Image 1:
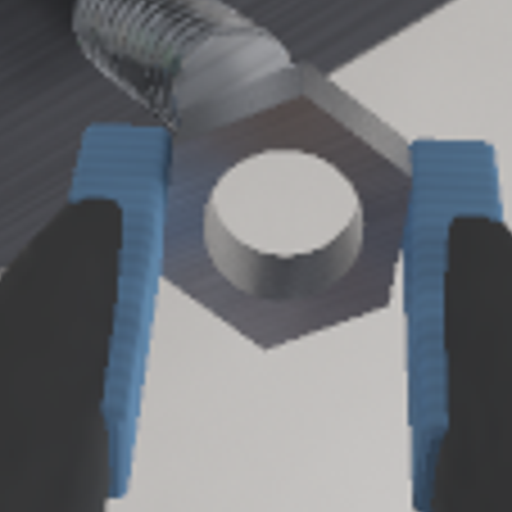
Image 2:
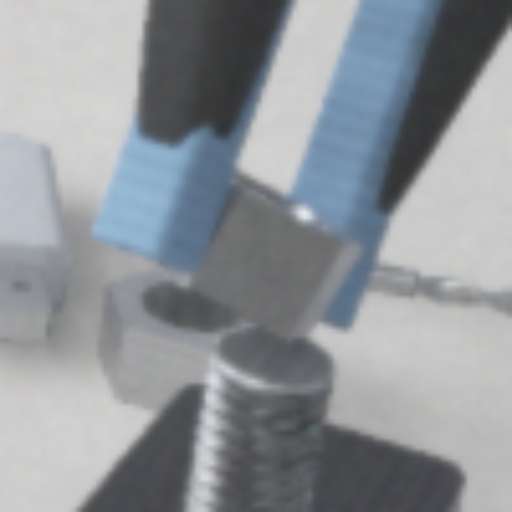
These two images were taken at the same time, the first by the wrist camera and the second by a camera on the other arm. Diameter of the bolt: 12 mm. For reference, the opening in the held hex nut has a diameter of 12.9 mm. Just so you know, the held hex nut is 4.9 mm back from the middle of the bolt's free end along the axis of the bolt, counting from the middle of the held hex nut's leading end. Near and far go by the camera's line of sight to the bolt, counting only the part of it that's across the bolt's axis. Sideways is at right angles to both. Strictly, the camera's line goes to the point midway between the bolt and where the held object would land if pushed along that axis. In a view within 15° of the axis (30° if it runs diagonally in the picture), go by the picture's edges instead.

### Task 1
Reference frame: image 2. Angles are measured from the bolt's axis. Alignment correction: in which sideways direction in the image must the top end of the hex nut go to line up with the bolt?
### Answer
Left
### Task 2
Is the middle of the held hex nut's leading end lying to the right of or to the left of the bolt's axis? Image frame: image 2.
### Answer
Left
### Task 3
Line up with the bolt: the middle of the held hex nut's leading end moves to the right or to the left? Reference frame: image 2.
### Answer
Right
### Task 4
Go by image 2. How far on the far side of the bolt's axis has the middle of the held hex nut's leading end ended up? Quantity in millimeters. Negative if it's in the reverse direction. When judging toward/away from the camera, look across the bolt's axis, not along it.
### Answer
2.1
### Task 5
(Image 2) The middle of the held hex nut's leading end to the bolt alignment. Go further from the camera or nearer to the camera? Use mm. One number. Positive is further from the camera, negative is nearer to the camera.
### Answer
-2.1
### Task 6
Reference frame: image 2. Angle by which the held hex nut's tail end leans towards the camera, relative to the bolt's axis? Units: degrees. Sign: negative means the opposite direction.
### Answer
-20
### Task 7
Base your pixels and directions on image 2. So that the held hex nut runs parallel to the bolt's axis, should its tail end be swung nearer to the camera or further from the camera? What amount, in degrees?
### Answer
20° nearer
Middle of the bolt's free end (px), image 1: (235, 95)
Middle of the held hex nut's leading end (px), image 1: (285, 185)
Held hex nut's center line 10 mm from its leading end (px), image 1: (283, 226)
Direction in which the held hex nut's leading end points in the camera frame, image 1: [0.06, -0.48, 0.88]
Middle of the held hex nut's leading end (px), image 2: (210, 287)
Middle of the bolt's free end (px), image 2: (274, 356)
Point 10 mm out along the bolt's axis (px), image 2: (292, 260)
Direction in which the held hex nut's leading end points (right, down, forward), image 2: [-0.48, 0.85, 0.21]
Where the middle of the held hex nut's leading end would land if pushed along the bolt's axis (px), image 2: (202, 333)
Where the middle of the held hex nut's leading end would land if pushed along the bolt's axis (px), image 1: (261, 165)
